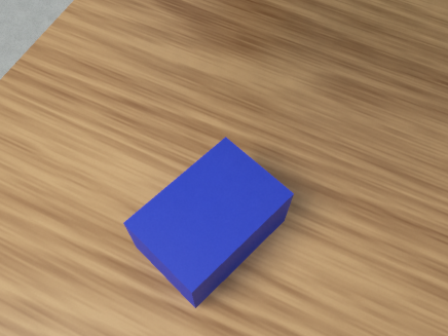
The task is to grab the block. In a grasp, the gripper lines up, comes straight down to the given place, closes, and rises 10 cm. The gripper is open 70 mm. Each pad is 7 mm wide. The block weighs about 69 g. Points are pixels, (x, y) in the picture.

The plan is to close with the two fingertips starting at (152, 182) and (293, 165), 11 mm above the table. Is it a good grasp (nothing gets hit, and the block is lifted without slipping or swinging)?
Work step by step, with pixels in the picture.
Way in: clear.
The fingers overlap it by 19 mm from their tips.
They meet a corner or a slope.
That's too steep for friction to hold.
Answer: No
